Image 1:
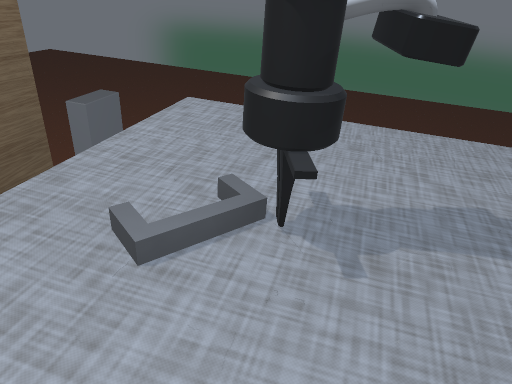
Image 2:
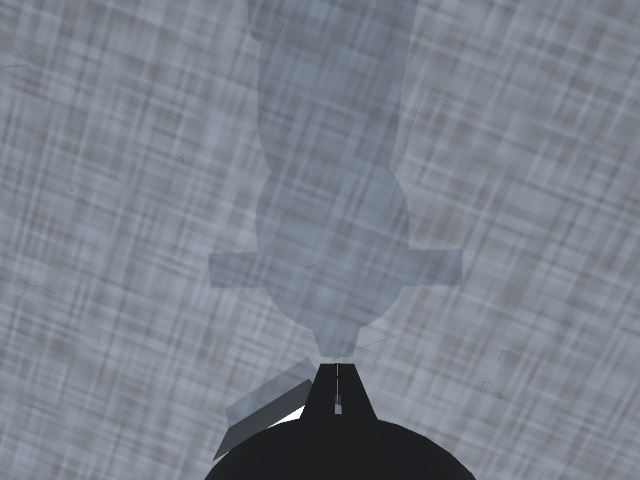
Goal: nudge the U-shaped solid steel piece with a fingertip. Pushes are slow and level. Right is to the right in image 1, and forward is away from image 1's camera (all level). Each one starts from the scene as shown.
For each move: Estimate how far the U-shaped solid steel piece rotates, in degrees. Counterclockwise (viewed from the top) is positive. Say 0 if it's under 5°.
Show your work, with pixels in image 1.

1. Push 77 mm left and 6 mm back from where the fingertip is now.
Center of mass: [196, 217]
Path: [279, 222] to [184, 221]
Looking along the push, its line passes 1 mm right of the center of mass.
The fingertip meets that side 57° from head-on, so it slides along it, and the force ends up right of the center of mass.
That turns it counterclockwise.
Answer: 25

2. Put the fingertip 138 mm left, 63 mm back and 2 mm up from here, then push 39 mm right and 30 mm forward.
Center of mass: [196, 217]
Path: [78, 260] to [149, 237]
Looking along the push, its line passes 2 mm right of the center of mass.
That leaves almost no lever to turn it.
Answer: 0
